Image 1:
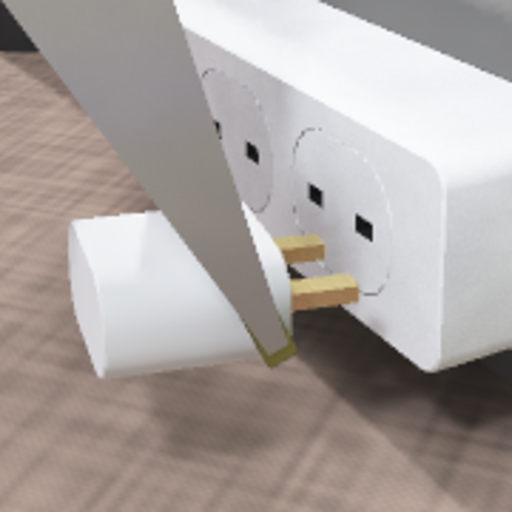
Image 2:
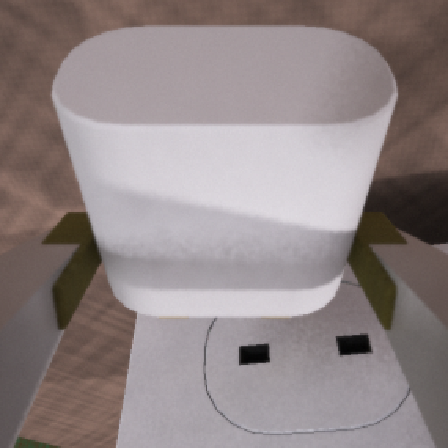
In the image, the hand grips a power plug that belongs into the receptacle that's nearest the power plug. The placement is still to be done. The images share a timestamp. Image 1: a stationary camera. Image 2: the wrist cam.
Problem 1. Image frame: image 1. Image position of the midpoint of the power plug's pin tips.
(338, 266)

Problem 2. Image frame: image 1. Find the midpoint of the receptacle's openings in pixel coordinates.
(339, 211)

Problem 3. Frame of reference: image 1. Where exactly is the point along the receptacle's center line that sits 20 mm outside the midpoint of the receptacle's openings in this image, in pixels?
(265, 229)

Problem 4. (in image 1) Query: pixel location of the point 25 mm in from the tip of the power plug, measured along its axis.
(232, 279)

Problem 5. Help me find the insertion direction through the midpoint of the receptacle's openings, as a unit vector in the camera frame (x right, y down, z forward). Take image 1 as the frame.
[0.90, -0.21, 0.38]

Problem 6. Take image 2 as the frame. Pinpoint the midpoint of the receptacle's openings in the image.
(303, 349)

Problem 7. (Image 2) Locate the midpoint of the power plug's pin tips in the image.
(224, 311)

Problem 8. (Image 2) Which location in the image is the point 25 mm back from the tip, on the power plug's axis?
(224, 237)

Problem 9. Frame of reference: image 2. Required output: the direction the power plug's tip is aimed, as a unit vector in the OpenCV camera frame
[0.00, 0.67, 0.74]

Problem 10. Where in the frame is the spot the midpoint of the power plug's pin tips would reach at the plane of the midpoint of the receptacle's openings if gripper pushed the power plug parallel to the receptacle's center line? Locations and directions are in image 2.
(232, 335)

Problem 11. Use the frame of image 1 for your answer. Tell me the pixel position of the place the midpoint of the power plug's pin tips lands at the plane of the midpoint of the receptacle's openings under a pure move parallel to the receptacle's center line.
(375, 256)

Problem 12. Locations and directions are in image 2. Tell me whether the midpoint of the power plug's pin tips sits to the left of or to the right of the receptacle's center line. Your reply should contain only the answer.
Left

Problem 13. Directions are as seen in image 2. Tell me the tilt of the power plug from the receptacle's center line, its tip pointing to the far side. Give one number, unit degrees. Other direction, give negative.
+4

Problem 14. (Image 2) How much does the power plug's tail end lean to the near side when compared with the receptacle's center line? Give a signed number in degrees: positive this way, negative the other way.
+4

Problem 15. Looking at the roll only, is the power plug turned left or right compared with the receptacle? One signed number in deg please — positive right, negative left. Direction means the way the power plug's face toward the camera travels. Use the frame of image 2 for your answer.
0

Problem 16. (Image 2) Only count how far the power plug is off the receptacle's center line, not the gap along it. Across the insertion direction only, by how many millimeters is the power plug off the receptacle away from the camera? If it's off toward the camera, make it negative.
+8 mm

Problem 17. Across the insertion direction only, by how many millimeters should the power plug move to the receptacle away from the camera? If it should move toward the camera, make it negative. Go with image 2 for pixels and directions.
-8 mm

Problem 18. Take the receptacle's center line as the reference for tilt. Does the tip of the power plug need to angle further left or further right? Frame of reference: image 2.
Further right

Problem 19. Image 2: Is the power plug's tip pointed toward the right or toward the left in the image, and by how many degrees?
Toward the left, 11°

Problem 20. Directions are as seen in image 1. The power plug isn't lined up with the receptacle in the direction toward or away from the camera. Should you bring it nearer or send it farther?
Farther

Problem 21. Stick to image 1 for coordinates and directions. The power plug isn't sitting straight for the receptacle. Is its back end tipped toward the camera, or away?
Away

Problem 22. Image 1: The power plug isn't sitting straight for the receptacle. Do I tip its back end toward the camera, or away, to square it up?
Toward

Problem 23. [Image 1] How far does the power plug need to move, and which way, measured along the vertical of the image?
12 mm toward the top

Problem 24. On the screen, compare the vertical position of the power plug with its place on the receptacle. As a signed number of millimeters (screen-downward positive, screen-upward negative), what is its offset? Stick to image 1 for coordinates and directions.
+12 mm
